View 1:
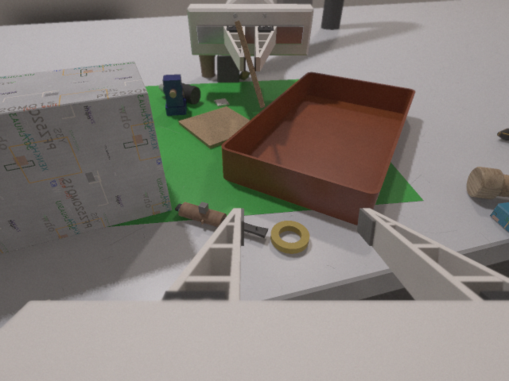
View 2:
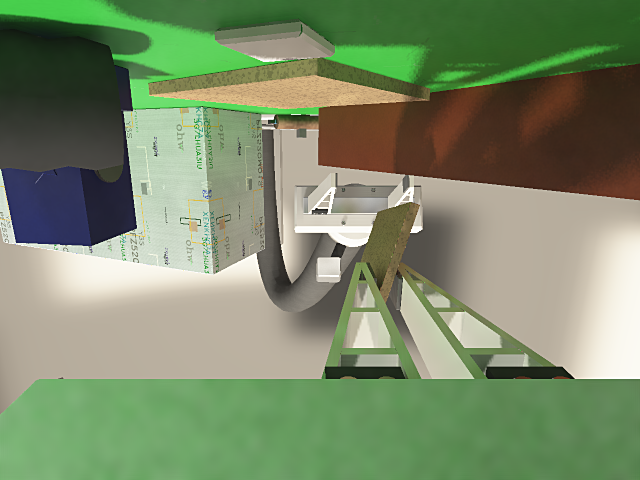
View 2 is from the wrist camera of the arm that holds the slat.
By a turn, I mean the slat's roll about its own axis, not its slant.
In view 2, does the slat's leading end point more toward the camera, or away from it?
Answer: Away
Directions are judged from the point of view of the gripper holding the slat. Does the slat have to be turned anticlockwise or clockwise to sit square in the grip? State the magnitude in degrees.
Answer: Anticlockwise, 19°
